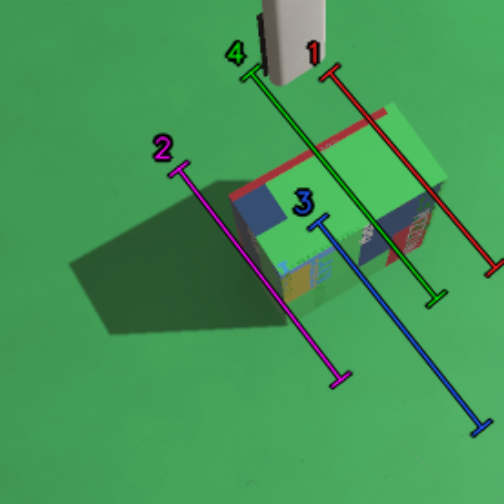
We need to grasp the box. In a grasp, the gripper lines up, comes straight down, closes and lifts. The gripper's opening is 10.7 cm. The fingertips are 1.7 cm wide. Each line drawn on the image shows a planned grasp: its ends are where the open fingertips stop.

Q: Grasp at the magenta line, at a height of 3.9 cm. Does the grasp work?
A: Yes
